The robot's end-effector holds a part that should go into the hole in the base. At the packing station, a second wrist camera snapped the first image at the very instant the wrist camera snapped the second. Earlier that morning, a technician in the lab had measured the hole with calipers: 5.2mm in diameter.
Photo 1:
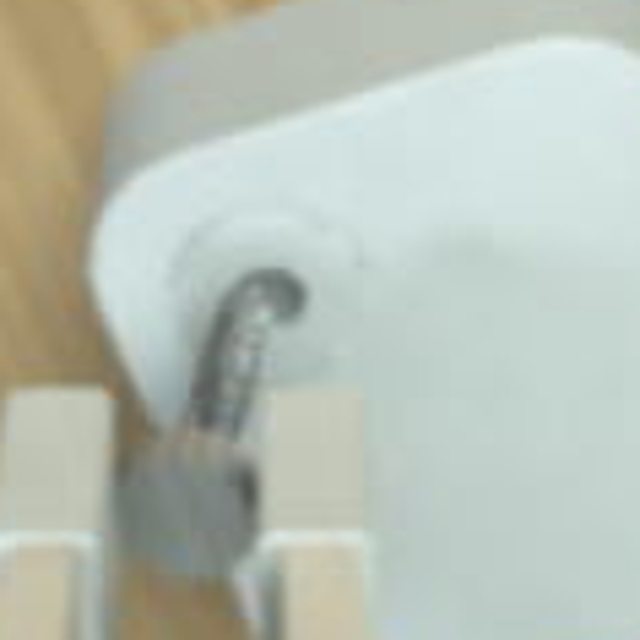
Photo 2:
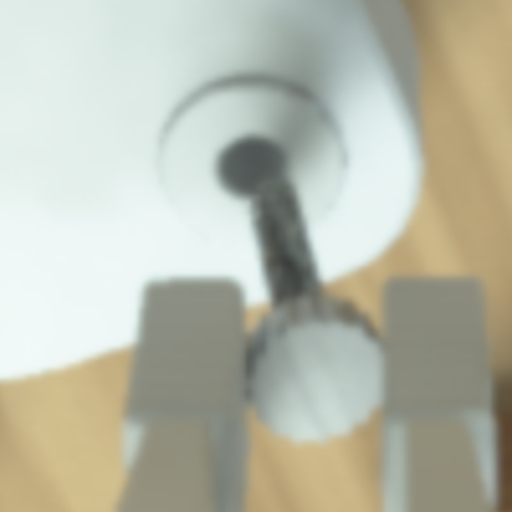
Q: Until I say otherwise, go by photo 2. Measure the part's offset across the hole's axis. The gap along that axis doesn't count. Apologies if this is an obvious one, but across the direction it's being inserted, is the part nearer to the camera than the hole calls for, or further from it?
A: further

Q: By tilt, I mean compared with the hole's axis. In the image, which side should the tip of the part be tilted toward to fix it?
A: Right

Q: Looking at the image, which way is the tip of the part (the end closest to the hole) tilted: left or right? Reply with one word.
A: left

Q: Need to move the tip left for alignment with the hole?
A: yes

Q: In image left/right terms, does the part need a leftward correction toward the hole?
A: Yes

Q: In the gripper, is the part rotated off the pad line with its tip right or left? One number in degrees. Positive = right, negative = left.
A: -10
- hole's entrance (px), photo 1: (268, 301)
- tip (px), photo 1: (245, 310)
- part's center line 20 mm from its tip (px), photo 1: (188, 500)
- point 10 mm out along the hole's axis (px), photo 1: (269, 392)
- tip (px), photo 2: (272, 199)
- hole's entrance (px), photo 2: (251, 168)
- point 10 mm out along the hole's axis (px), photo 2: (244, 244)
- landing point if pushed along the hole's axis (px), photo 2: (273, 181)
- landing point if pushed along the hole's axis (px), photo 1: (245, 288)
